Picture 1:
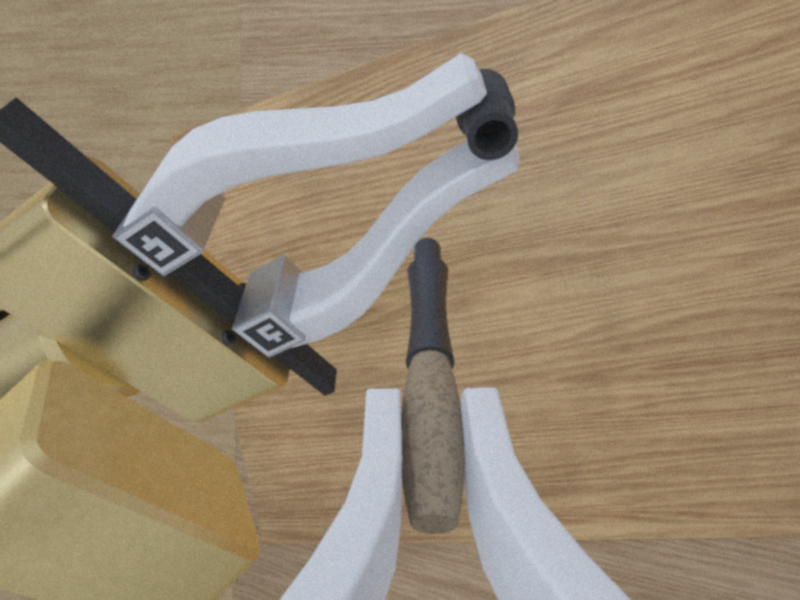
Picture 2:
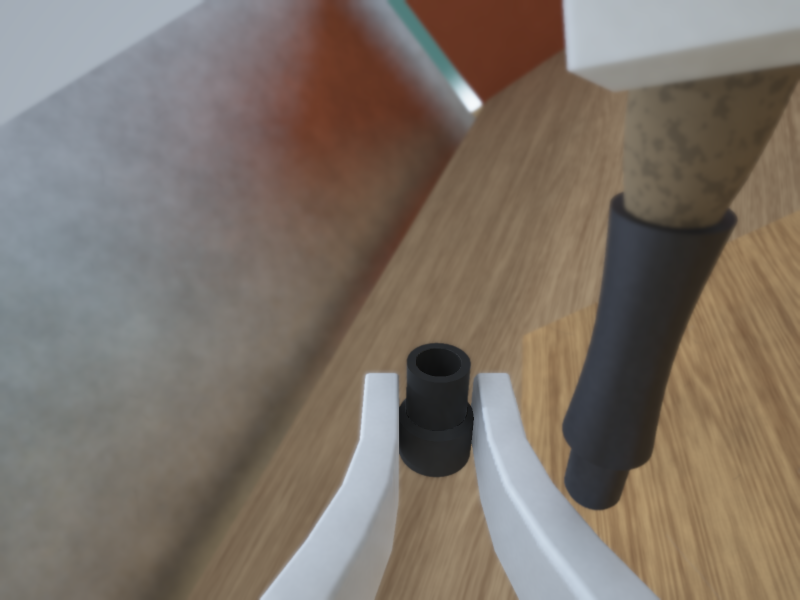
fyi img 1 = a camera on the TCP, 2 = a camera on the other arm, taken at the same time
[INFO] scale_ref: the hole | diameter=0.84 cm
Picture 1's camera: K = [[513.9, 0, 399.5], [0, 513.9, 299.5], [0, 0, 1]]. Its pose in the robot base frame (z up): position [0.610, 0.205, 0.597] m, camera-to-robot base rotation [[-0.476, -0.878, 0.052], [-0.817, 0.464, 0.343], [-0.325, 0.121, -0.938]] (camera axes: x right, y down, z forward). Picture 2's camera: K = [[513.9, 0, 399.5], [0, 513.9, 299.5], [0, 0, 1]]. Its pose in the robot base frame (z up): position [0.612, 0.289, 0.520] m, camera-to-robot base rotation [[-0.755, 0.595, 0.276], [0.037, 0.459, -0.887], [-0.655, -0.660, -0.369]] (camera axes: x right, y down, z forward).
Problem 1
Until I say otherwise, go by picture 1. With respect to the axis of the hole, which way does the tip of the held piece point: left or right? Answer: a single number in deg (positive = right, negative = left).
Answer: 2
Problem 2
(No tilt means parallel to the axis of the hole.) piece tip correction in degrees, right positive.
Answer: -2
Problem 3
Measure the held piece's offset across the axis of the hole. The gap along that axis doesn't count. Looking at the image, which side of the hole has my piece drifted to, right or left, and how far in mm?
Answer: Left, 20.6 mm
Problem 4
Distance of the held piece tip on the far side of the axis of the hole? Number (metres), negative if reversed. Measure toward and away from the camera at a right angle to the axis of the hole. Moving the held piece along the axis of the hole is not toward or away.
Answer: 0.0277
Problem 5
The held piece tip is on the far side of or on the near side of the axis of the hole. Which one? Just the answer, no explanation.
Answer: Far side
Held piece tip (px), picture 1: (427, 247)
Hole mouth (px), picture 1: (492, 137)
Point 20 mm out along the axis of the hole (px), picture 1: (506, 183)
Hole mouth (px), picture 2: (438, 361)
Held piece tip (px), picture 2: (591, 489)
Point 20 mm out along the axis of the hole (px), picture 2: (443, 265)
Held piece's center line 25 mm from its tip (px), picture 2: (633, 342)
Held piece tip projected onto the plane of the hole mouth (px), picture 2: (589, 493)
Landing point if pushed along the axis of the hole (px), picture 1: (427, 245)
